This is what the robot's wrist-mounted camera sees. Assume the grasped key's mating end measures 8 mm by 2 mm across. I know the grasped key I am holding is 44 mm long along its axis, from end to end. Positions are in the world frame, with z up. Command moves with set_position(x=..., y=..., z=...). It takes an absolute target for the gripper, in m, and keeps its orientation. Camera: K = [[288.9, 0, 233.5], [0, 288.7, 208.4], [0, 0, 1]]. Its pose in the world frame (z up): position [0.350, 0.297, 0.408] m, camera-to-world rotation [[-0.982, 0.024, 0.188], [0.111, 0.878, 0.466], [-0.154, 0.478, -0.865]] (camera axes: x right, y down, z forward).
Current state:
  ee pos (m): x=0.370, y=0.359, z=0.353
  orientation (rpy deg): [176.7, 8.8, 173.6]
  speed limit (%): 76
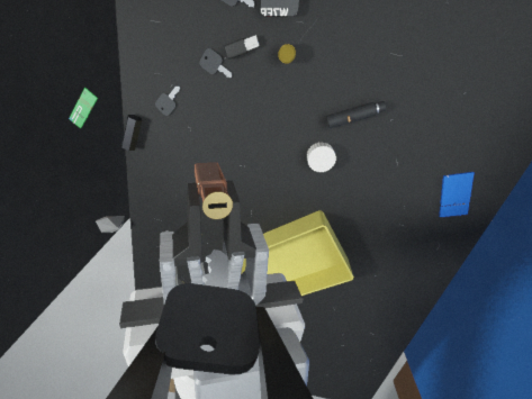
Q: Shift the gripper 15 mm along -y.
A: set_position(x=0.370, y=0.344, z=0.353)
